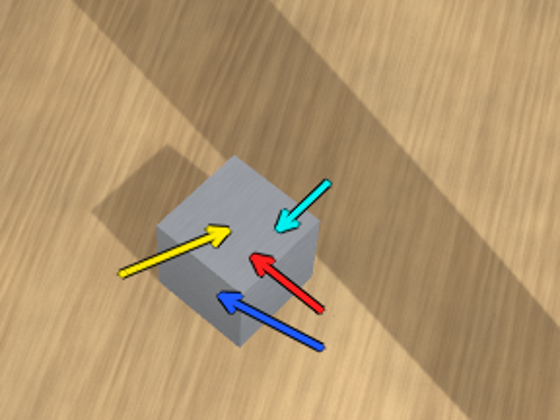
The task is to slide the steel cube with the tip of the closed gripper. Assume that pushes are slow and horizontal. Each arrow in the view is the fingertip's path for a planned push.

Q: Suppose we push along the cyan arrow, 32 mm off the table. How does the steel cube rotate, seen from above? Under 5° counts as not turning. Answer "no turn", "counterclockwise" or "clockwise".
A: clockwise
